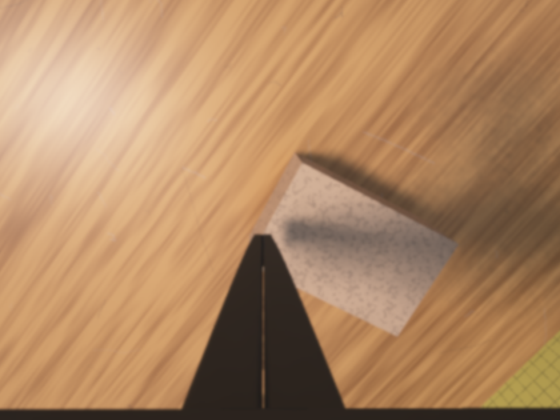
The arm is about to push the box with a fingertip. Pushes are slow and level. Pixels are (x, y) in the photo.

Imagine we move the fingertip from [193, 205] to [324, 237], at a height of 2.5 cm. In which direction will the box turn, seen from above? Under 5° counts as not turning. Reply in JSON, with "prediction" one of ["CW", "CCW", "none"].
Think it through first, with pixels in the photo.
In the photo, it goes mostly right.
The center of mass is at [343, 239]. Projected to the push's height, it's at [345, 243].
The push's line passes through the center of mass.
Pushing right, through the center of mass, slides it with almost no turn.
Answer: {"prediction": "none"}
